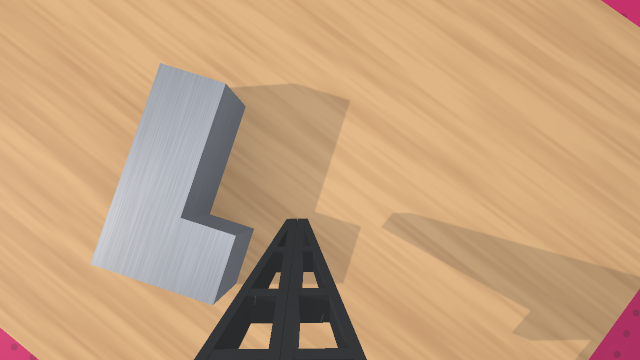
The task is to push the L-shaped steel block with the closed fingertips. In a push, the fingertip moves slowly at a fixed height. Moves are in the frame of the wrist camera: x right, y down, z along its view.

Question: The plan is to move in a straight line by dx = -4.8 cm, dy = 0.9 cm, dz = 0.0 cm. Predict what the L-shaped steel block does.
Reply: It slides, and turns clockwise by about 40° (seen from above).
